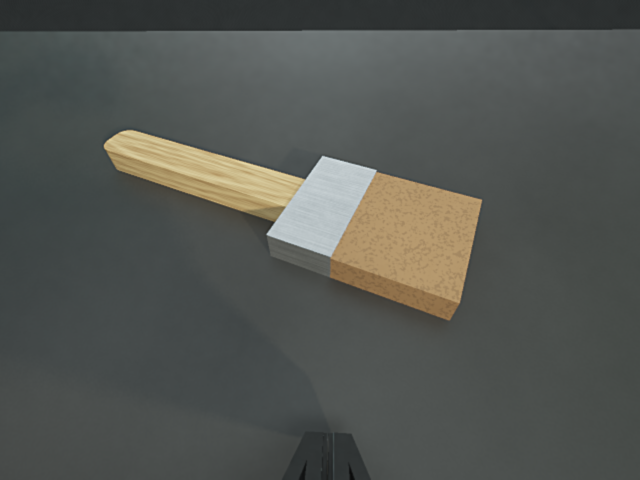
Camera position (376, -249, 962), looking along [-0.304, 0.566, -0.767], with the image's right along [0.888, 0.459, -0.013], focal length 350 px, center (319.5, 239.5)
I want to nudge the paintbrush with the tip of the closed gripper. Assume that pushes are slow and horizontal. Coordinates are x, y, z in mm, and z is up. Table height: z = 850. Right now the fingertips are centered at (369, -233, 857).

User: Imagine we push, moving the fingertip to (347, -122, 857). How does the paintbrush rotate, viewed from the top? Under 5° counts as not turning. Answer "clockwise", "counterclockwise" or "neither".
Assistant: counterclockwise
